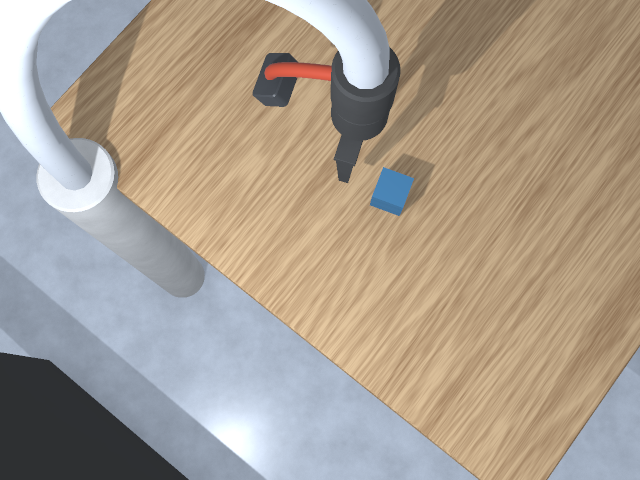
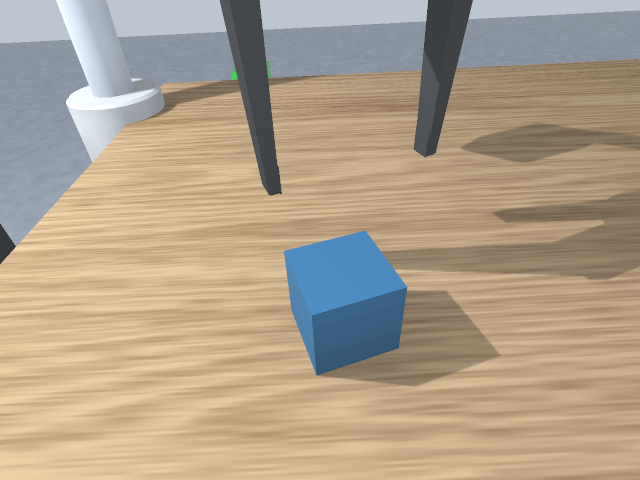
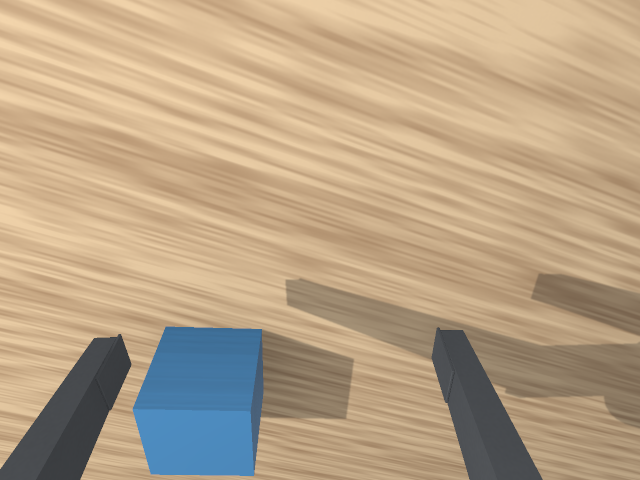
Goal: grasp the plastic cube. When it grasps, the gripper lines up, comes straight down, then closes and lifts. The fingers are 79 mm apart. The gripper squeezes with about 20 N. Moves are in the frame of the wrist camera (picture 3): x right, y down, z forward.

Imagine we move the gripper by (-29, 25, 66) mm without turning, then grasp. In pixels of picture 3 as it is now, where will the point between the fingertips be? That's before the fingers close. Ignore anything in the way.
(225, 367)

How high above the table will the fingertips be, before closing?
2 mm

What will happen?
It's held firmly, and lifts cleanly.

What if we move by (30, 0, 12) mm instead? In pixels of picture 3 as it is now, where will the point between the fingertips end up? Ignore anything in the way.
(390, 336)

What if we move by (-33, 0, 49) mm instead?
(203, 313)

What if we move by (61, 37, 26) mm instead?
(481, 440)

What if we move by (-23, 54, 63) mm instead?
(237, 441)

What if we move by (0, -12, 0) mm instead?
(280, 301)

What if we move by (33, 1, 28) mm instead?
(392, 326)

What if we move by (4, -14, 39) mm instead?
(302, 278)

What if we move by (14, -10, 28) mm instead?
(330, 295)
